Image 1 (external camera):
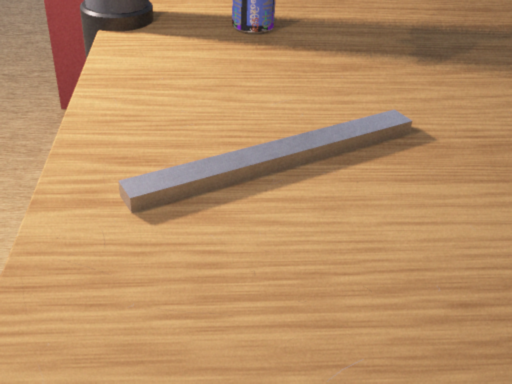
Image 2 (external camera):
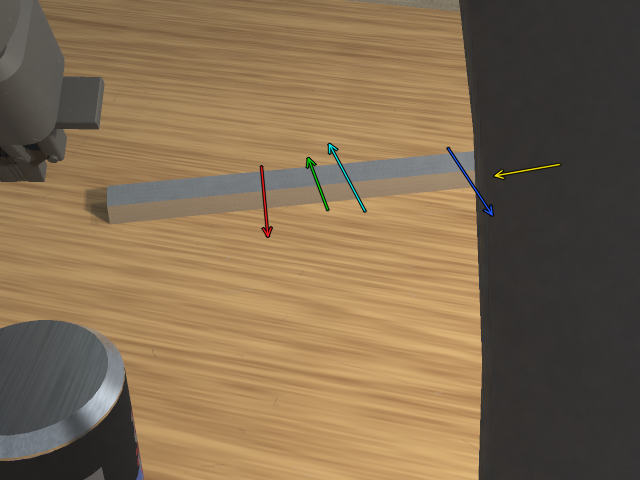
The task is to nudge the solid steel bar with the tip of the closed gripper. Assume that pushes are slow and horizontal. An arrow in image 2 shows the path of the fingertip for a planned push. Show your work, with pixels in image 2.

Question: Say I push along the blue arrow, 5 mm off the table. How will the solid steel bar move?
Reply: Center of mass: [314, 184]
Path: [448, 148] to [492, 214]
Looking along the push, its line passes 105 mm left of the center of mass.
Pushing on the left turns it clockwise.
Answer: It slides, and turns clockwise by about 25° (seen from above).
